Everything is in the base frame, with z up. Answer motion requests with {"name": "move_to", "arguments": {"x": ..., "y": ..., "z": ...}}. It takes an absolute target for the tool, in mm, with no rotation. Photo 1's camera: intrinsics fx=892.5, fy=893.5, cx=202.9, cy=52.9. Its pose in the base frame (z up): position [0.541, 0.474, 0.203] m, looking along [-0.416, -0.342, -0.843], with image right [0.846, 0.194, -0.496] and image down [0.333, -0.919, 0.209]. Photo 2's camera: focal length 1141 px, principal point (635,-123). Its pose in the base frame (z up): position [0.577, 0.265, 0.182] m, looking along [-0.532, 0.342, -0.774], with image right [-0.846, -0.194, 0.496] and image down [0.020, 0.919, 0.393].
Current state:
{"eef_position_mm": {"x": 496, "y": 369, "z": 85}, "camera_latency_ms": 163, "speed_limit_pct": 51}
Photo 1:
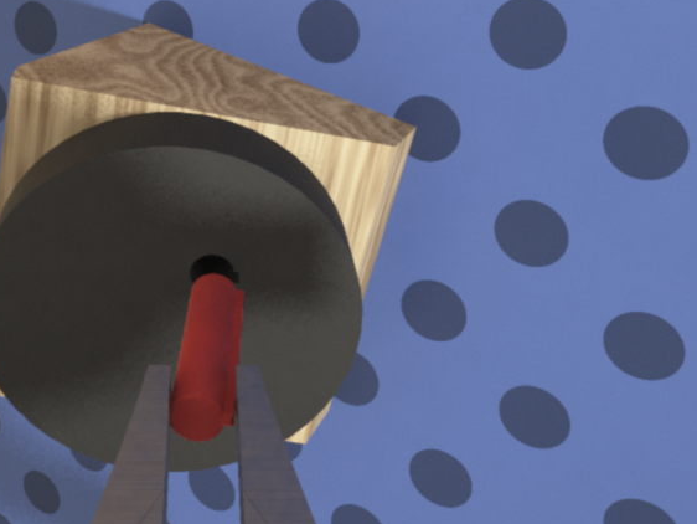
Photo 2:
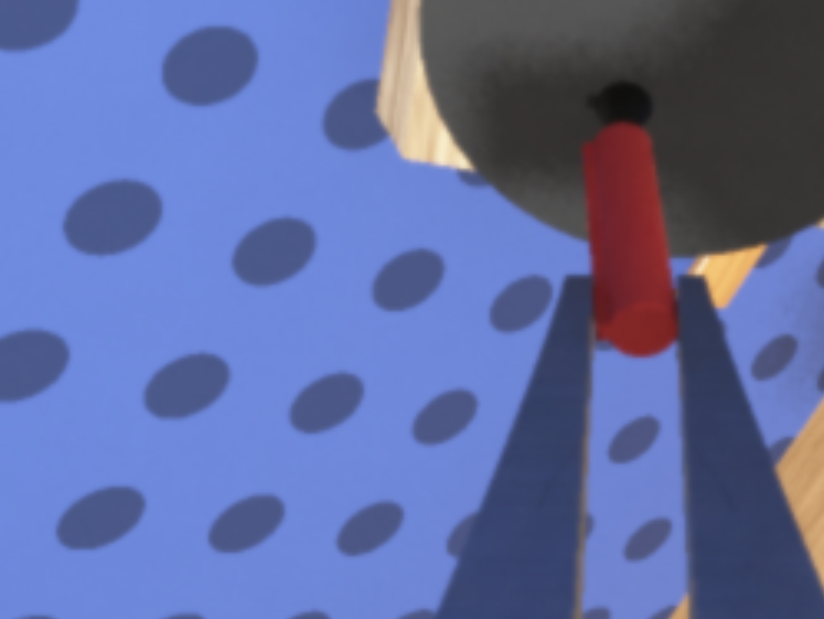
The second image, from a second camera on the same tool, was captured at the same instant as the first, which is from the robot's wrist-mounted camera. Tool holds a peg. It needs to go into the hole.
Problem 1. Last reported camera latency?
163 ms
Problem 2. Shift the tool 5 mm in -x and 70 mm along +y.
{"name": "move_to", "arguments": {"x": 491, "y": 439, "z": 85}}
